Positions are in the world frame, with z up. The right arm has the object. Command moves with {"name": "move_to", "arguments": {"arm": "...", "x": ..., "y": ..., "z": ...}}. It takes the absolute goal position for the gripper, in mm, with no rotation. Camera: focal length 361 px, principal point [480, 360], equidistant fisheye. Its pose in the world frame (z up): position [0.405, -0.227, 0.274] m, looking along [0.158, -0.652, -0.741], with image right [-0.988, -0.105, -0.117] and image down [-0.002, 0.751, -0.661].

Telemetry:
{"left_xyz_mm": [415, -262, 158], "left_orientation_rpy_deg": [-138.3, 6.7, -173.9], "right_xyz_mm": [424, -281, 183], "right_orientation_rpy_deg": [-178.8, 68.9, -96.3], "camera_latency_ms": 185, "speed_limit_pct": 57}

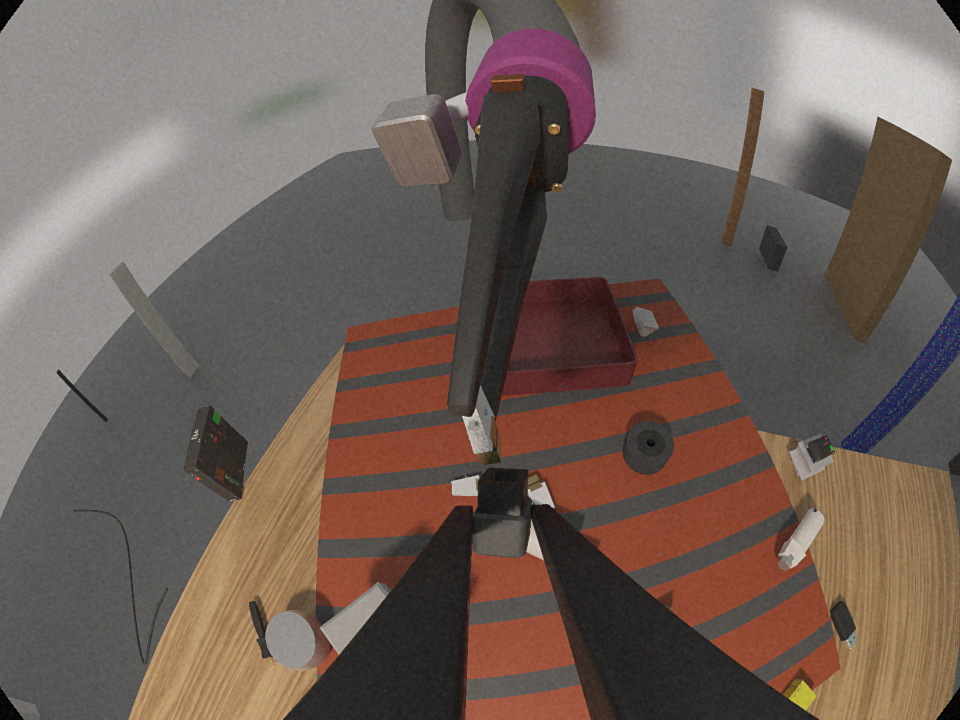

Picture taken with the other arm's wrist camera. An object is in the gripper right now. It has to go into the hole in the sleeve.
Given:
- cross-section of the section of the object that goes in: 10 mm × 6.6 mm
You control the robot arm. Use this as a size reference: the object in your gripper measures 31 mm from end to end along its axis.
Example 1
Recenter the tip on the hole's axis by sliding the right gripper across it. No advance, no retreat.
{"name": "move_to", "arguments": {"arm": "right", "x": 419, "y": -277, "z": 188}}
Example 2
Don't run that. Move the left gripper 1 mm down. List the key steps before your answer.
Now at [415, -262, 158]
Move by [0, 0, -1]
x: 415 + 0 = 415
y: -262 + 0 = -262
z: 158 - 1 = 157
=> {"name": "move_to", "arguments": {"arm": "left", "x": 415, "y": -262, "z": 157}}
